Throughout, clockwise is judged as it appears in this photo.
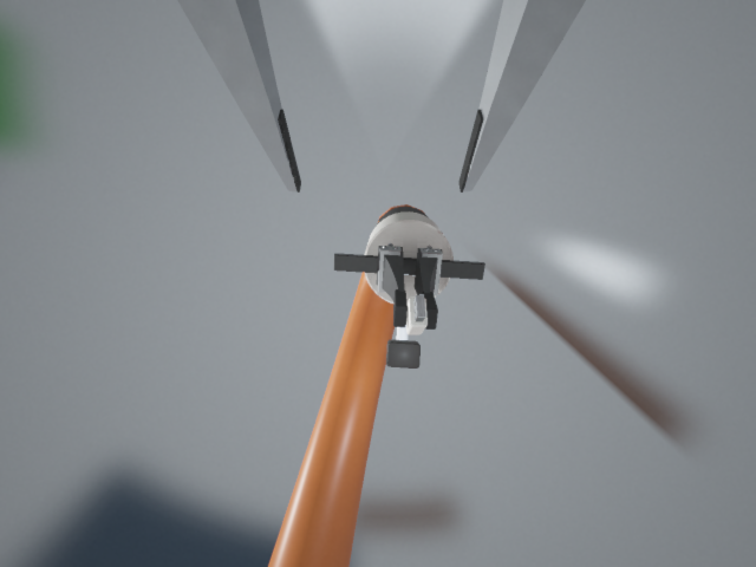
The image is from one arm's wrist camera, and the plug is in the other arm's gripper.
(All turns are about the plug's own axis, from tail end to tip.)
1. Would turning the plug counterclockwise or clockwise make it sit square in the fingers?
Clockwise
